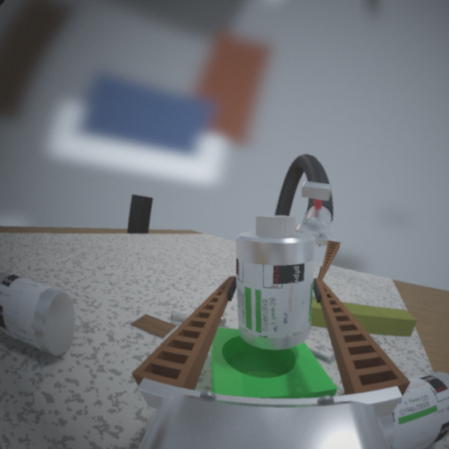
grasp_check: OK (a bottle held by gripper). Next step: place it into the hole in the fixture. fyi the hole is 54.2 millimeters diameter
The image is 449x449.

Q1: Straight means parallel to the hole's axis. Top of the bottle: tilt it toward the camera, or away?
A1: Away
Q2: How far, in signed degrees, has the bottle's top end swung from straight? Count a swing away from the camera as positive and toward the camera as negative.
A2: -2°
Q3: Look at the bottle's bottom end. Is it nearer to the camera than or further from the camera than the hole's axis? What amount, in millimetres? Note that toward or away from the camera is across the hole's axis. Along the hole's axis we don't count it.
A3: 11.2 mm further
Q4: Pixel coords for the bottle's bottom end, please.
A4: (274, 331)
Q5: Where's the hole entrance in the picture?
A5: (259, 353)
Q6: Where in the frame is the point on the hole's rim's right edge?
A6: (295, 360)
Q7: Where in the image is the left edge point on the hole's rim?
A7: (223, 345)
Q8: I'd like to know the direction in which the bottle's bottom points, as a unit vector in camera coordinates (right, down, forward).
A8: [-0.02, 1.00, 0.08]
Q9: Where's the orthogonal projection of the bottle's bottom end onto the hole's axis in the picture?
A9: (262, 337)
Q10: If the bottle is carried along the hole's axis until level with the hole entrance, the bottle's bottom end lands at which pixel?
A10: (271, 347)
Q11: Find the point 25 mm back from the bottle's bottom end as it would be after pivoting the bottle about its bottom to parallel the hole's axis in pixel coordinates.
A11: (280, 302)
